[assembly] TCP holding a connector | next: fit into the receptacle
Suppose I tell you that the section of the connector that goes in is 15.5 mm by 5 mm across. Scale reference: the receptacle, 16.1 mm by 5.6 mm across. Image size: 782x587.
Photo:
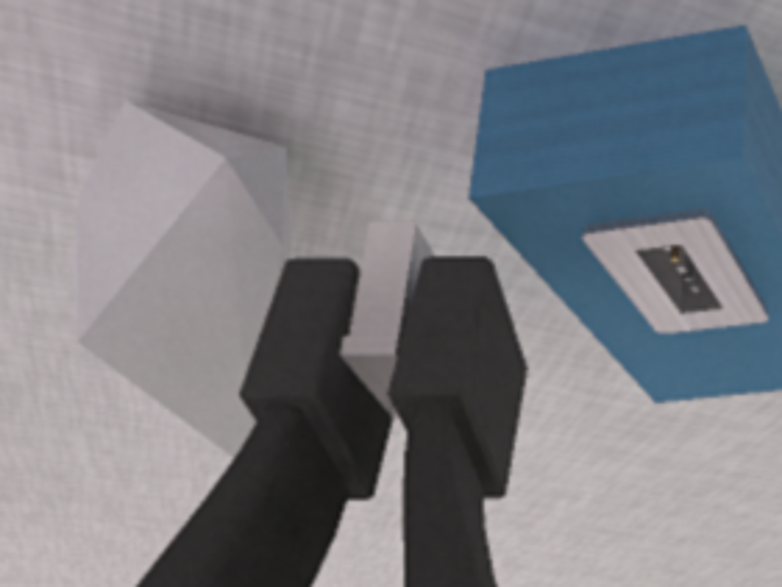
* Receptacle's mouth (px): x=681, y=281
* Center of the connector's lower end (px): x=415, y=256
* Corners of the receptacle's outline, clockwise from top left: x=634, y=250, x=681, y=244, x=724, y=309, x=680, y=314
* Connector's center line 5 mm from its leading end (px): x=409, y=295
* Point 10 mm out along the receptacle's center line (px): x=678, y=358
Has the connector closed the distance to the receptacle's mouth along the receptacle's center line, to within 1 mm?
Yes
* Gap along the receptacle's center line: 0 mm
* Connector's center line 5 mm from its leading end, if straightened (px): x=409, y=295
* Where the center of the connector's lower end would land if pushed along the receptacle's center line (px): x=415, y=255
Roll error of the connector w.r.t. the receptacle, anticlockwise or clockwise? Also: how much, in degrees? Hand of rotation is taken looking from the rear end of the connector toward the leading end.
Clockwise, 13°
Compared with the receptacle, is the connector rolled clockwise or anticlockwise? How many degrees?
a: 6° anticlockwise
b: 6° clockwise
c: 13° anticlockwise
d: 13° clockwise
d
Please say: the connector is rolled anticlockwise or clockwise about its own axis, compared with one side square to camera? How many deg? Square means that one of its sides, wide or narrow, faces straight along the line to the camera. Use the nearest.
Anticlockwise, 21°
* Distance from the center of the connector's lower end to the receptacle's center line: 30 mm
